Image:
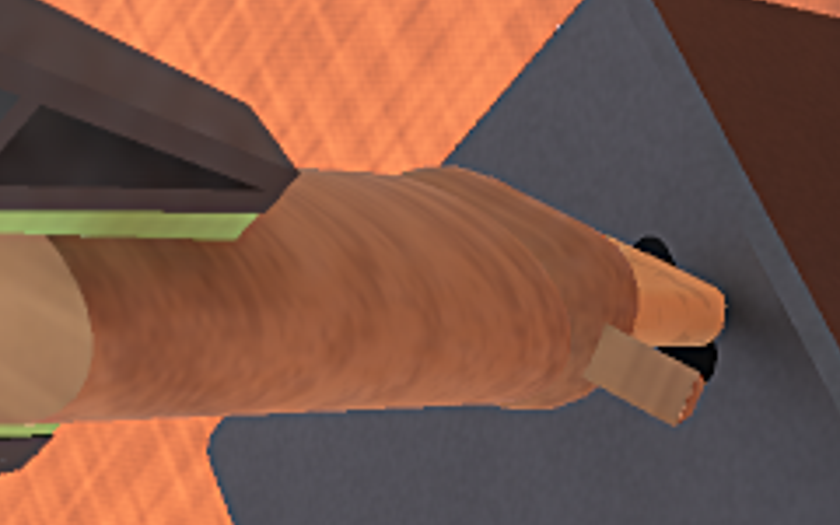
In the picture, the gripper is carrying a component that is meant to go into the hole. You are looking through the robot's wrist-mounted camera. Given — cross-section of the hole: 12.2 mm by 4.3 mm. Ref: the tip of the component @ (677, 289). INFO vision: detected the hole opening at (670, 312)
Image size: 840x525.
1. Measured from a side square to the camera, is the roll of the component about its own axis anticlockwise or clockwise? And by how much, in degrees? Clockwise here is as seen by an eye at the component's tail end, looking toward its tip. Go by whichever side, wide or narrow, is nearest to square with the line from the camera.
Clockwise, 24.5°
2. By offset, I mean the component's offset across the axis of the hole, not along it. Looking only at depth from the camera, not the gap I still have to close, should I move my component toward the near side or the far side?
Toward the far side.
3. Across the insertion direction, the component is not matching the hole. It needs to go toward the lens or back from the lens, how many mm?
Back from the lens, 2 mm.
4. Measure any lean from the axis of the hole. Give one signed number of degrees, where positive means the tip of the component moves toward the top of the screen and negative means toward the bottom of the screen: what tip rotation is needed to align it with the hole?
-3.8
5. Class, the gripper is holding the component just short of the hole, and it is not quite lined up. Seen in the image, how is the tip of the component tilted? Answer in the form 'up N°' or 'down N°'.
up 3.8°
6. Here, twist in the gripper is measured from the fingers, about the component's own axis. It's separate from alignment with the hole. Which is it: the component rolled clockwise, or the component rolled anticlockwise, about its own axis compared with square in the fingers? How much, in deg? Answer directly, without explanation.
Anticlockwise, 23.7°
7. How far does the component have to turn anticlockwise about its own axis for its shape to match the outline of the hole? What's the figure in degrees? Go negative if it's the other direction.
-26.6
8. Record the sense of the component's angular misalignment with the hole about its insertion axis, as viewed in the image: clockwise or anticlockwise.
anticlockwise
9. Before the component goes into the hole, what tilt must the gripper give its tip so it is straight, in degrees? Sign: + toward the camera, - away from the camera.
+19.6°
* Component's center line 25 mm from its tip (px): (485, 287)
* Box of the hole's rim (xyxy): [624, 236, 717, 390]
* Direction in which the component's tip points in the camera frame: [0.65, -0.02, 0.76]
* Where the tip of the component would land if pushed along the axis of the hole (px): (692, 291)
